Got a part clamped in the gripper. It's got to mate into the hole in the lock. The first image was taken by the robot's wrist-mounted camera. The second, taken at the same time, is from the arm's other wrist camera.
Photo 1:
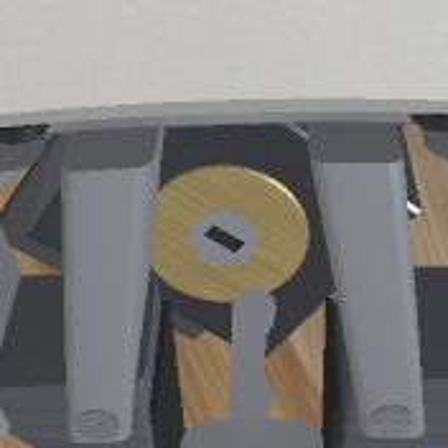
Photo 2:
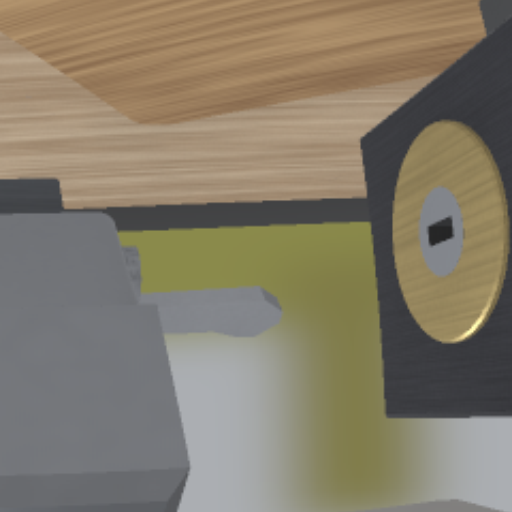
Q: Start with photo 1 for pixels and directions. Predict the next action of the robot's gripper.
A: Tilt the part's back end 2 deg away from the camera, pivoting on its tip. Roll it 38 deg clockwise, as seen from its back end. Move the part 5.5 mm left and 8.5 mm away from the camera. Then slide it straight in.
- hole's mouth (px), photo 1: (224, 239)
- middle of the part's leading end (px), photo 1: (254, 294)
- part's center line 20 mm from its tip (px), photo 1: (253, 376)
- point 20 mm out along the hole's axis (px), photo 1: (220, 307)
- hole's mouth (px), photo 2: (440, 231)
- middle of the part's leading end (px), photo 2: (278, 310)
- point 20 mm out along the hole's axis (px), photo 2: (316, 233)
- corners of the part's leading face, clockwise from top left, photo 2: (276, 297), (282, 311), (279, 322), (273, 308)
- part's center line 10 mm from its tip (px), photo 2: (206, 315)
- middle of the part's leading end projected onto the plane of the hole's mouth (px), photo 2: (448, 302)
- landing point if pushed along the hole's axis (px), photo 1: (255, 202)
